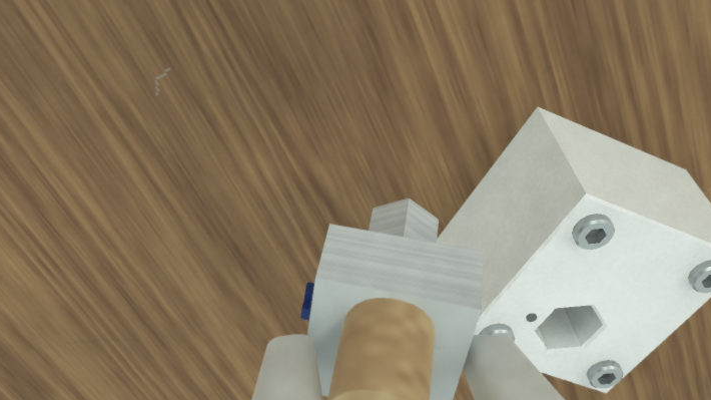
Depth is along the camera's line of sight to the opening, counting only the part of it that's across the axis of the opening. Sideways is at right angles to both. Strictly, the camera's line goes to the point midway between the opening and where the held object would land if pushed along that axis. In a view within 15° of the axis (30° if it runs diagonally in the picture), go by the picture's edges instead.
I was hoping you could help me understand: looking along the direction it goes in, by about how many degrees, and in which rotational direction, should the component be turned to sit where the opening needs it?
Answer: 21° clockwise
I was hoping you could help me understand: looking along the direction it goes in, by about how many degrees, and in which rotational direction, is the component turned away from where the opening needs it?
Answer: 21° counterclockwise
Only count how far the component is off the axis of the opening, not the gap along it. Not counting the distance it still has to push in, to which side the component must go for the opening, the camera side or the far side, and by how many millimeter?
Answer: To the far side, 41.9 mm.
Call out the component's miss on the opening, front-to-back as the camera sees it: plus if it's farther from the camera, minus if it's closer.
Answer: -41.9 mm
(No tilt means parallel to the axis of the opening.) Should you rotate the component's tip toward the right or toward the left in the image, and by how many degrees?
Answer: Toward the left, 13°
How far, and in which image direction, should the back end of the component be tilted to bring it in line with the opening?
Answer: 13° to the right
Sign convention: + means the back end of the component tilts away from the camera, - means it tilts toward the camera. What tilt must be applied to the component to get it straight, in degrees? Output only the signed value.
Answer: +8
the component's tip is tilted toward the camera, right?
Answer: no
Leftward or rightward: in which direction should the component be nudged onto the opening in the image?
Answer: Rightward
